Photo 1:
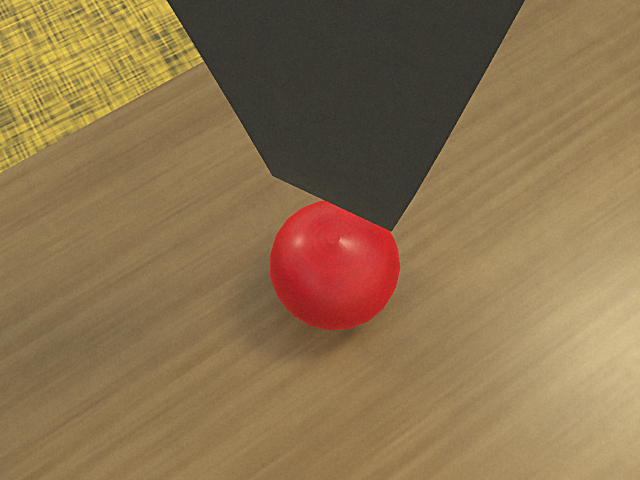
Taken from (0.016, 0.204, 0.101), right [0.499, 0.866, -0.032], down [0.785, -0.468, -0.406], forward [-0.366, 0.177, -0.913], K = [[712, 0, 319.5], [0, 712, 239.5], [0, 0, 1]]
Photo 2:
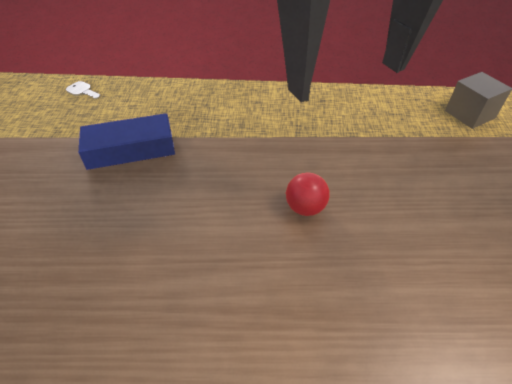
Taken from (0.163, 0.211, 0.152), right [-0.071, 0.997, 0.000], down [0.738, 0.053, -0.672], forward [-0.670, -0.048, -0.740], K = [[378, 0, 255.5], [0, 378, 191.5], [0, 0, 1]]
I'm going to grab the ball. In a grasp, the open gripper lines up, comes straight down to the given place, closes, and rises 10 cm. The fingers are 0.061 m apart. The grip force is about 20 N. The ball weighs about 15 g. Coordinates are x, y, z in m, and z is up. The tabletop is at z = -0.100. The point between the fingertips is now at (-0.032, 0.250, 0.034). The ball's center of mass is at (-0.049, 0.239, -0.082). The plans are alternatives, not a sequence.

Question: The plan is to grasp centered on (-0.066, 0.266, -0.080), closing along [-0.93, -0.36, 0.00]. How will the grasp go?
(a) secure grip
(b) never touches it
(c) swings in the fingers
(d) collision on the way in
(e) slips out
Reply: b

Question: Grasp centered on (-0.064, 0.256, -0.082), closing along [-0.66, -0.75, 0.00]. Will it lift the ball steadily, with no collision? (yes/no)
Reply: no

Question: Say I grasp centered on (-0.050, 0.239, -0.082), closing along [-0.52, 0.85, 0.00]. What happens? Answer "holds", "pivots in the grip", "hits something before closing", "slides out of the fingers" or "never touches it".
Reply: holds

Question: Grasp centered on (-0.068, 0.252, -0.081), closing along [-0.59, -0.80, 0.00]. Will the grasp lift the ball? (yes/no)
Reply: no

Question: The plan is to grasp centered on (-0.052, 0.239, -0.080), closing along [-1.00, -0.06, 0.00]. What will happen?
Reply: It's held firmly, and lifts cleanly.

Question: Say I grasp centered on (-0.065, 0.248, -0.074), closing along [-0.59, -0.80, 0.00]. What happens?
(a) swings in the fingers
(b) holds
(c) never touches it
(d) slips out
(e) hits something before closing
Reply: d

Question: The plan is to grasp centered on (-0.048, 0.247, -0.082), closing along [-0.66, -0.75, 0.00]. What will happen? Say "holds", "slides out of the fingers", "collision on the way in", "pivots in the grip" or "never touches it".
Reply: holds

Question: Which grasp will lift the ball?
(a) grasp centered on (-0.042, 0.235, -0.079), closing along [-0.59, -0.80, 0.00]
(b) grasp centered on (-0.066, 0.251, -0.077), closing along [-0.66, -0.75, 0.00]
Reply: (a)
